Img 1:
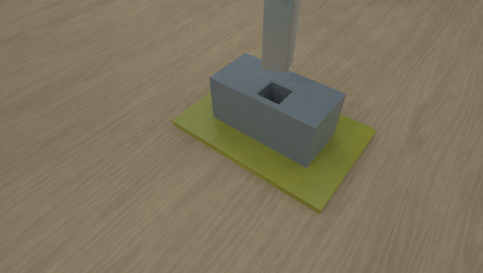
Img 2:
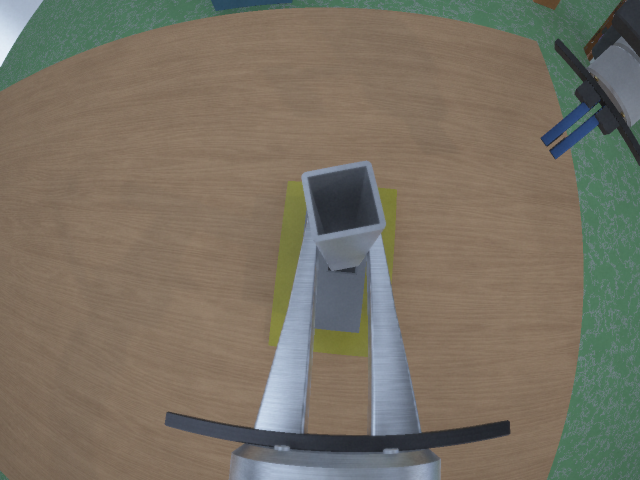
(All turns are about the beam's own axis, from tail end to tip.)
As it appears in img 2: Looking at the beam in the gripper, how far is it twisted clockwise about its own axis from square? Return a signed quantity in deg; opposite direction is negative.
-11

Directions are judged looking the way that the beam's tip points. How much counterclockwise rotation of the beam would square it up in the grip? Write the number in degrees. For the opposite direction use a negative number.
-11
